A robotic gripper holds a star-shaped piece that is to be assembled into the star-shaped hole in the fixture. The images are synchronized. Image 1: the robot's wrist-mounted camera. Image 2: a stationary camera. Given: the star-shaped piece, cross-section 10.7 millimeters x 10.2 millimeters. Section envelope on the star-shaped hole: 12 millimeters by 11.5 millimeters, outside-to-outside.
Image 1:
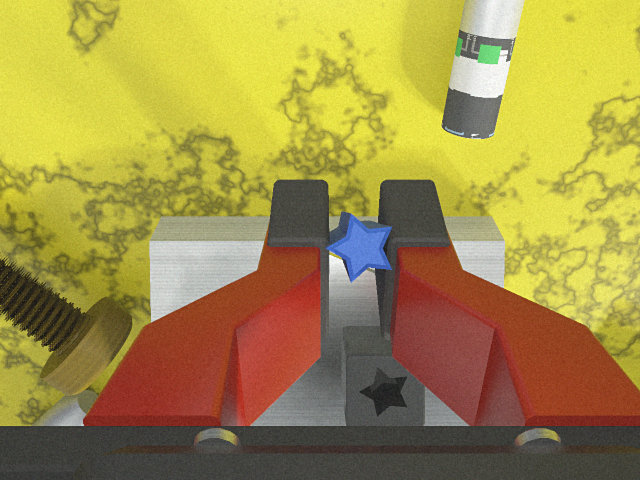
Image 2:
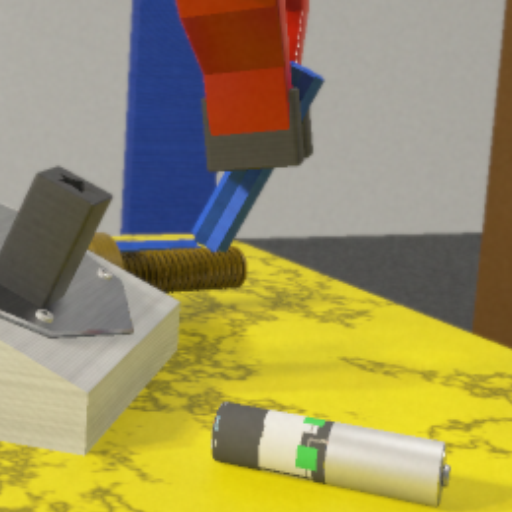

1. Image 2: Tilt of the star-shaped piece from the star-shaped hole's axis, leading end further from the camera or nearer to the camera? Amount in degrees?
0°
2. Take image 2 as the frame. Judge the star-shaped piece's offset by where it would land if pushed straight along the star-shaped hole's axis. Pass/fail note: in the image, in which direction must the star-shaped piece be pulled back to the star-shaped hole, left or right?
Left
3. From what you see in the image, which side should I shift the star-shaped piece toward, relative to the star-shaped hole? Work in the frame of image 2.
The left
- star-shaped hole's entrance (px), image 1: [385, 391]
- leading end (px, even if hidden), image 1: [348, 234]
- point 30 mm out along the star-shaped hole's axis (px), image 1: [400, 439]
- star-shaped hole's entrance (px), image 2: [75, 184]
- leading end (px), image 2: [206, 244]
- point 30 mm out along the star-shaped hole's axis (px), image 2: [124, 82]
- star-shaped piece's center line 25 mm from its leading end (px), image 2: [252, 162]
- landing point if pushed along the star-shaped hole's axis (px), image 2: [206, 245]
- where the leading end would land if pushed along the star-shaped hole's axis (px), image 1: [348, 234]
